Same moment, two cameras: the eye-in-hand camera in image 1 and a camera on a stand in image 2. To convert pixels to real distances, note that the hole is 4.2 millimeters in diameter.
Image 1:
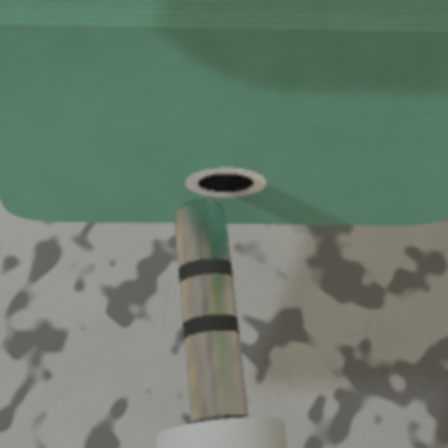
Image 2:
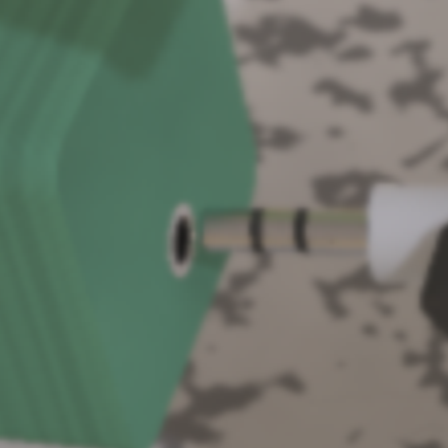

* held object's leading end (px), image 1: (199, 205)
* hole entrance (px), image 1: (225, 182)
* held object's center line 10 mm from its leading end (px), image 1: (213, 359)
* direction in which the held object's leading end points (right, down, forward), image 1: [-0.10, -0.84, 0.53]
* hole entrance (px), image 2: (181, 240)
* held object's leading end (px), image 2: (202, 228)
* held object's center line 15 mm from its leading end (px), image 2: (390, 233)
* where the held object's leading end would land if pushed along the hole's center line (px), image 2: (165, 224)
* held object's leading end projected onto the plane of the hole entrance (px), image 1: (199, 163)
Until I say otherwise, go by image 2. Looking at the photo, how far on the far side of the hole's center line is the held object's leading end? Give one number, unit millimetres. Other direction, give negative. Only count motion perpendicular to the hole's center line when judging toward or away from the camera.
-4.0
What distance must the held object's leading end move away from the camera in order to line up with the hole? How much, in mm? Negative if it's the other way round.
4.0
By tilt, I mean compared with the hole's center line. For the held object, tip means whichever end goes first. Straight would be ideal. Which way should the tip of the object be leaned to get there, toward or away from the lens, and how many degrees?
Away from the lens, 3°
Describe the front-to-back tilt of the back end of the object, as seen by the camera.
Leaning away from the camera
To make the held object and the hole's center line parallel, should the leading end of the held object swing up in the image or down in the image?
up
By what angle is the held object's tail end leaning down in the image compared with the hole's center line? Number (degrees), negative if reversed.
-4
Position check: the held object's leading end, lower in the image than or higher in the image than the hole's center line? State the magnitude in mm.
higher, 1.1 mm
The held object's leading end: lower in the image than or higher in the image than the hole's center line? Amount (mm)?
higher, 1.1 mm
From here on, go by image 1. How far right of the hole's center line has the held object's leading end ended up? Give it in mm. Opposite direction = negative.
-1.9
